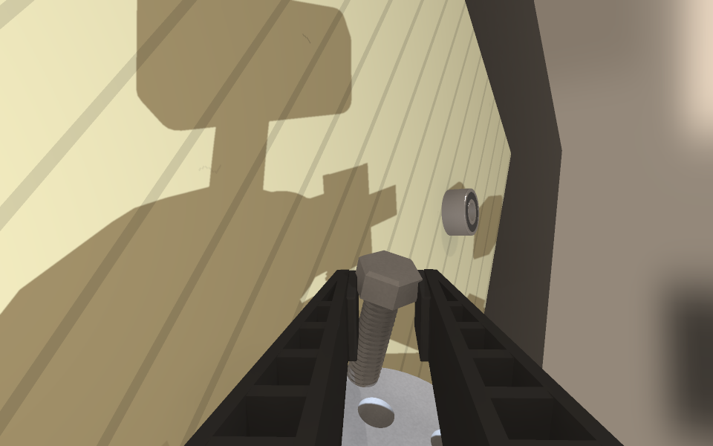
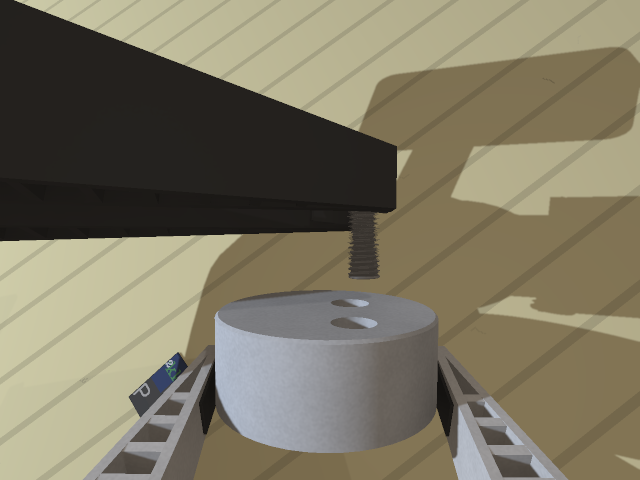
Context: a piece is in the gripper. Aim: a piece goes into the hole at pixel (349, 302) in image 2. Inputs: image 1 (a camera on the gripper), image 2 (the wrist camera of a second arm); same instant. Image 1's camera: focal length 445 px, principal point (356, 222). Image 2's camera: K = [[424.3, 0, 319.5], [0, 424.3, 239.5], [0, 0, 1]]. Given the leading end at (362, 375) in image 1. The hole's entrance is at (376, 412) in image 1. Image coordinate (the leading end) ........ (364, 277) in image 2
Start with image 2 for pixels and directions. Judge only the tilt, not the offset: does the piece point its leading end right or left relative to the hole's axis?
Right
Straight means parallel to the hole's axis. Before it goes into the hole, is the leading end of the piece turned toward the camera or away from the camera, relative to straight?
toward
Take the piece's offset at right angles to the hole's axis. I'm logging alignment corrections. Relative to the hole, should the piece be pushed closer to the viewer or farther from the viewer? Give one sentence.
It should be pushed closer to the viewer.
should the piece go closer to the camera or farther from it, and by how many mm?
closer to the camera, 7.8 mm
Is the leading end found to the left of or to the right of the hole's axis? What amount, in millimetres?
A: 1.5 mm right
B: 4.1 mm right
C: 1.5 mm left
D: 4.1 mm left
B
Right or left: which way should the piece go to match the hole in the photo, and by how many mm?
Left, 4.1 mm
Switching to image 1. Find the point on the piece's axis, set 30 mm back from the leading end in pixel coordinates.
(383, 292)
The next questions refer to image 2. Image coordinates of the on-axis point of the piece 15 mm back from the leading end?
(363, 228)
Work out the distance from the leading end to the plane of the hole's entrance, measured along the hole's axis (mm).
6.3 mm
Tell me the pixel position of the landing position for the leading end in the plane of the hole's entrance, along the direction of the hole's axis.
(363, 298)
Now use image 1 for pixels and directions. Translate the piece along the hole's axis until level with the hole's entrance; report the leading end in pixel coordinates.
(357, 391)
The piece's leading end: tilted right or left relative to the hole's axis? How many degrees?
Right, 2 degrees
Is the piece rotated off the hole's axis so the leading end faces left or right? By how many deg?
Right, 2 degrees
